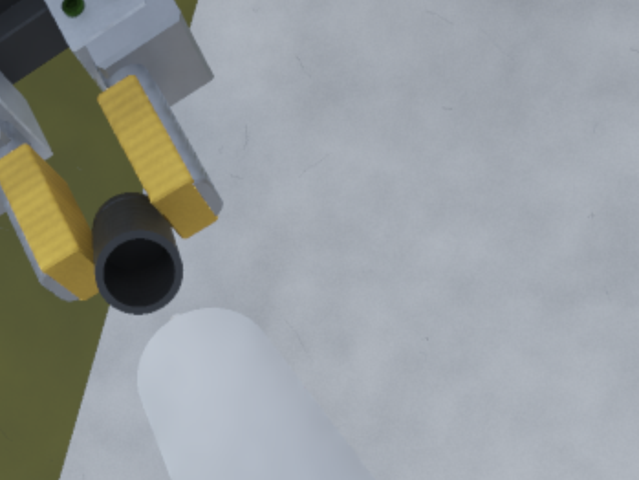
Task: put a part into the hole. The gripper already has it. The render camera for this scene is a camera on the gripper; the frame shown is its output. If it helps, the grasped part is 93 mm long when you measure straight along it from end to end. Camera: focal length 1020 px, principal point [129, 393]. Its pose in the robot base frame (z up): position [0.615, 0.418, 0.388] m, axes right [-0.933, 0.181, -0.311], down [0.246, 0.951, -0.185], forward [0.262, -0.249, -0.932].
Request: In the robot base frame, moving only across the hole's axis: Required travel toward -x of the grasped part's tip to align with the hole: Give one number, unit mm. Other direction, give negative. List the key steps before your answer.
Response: Move to the right ≈ -4.4 mm, along [-0.98, -0.02, -0.22]
Move further from the camera ≈ 1.0 mm, along [0.13, 0.76, -0.63]
x: -4.4 × -0.98 + 1.0 × 0.13 = 4.4 mm
So: -4.4
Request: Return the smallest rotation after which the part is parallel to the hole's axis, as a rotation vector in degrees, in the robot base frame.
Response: [0, 4, -4]
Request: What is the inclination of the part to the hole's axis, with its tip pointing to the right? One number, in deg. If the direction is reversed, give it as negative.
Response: -5
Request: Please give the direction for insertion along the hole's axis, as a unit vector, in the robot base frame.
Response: [0.18, -0.65, -0.74]
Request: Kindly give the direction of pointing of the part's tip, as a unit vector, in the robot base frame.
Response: [0.27, -0.63, -0.73]
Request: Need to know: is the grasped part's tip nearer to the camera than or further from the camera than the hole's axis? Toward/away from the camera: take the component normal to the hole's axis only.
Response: nearer
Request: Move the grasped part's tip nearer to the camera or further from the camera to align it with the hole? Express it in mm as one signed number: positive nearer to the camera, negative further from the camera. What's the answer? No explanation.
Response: -1.0
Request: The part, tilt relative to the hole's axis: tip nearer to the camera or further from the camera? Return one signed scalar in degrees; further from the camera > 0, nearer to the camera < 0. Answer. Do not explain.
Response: 1
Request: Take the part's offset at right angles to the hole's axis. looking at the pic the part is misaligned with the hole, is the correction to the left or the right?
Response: to the left
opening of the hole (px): [139, 273]
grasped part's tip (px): [177, 321]
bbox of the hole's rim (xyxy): [103, 238, 175, 307]
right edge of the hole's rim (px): [174, 265]
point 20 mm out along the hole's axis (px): [146, 313]
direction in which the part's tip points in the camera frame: [-0.14, -0.40, 0.91]
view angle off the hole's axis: 19 deg
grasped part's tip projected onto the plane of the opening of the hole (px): [162, 262]
